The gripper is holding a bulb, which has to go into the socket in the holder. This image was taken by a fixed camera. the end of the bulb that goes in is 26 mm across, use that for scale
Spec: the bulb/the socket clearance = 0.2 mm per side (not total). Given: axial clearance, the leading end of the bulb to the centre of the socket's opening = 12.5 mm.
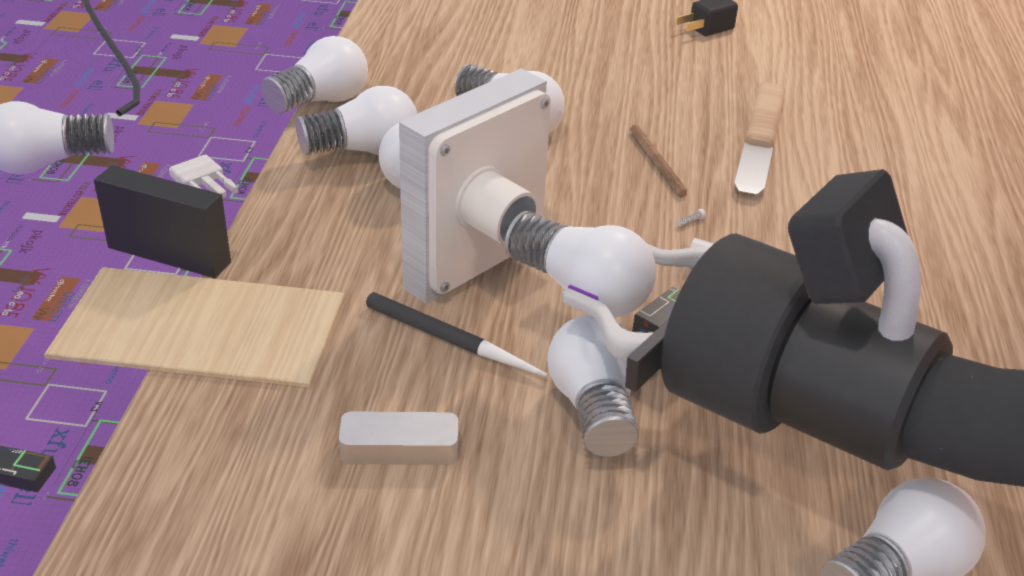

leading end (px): [519, 234]
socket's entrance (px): [518, 219]
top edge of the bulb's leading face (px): [528, 212]
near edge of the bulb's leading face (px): [508, 227]
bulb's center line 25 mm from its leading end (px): [559, 251]
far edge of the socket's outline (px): [530, 226]
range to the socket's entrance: 60.4 cm
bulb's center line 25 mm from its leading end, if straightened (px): [555, 256]
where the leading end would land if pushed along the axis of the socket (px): [501, 223]
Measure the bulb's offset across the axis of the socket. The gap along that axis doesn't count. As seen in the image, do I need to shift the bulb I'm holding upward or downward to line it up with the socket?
upward
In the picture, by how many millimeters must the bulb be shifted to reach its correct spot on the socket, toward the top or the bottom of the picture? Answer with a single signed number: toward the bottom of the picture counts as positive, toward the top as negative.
-6.1 mm
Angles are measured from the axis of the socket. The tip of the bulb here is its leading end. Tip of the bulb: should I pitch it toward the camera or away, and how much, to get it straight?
Away, 3.0°
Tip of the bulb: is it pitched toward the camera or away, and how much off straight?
Toward, 3.0°
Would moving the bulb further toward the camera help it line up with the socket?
No
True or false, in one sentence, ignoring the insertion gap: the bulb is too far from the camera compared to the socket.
False, it is not too far from the camera.
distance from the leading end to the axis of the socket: 12.5 mm
